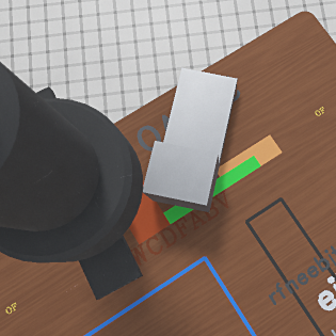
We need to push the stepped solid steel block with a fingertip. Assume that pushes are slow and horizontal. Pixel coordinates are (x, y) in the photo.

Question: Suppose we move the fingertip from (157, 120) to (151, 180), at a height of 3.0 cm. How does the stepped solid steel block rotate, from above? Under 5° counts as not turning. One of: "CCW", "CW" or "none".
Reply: CCW
